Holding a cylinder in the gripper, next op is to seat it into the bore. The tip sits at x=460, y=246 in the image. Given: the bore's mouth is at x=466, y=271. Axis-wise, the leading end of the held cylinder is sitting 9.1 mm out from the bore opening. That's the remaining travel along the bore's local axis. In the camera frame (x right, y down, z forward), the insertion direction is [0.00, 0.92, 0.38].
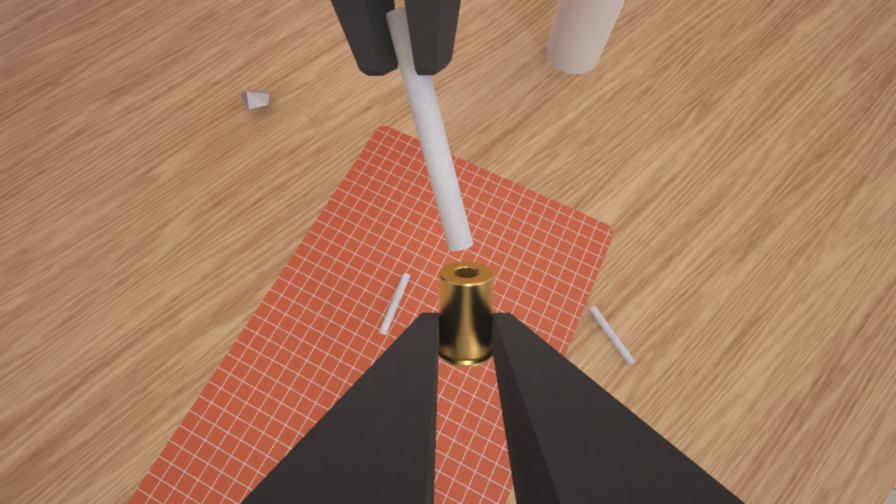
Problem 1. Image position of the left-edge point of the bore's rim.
x=453, y=271

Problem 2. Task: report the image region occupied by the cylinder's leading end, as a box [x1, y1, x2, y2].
[448, 241, 473, 251]

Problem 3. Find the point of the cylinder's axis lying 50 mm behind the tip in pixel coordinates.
x=409, y=49

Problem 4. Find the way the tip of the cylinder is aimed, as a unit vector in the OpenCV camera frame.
[0.25, 0.92, 0.30]

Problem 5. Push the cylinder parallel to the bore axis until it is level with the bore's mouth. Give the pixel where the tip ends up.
x=460, y=277

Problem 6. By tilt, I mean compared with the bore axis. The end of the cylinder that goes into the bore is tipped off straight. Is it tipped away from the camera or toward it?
toward

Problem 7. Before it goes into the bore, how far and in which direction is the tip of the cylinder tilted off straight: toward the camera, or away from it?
4° toward the camera

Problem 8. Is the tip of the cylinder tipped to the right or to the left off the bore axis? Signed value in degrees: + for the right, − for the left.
15

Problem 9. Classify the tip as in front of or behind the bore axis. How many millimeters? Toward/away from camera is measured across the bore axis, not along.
in front, 3.3 mm
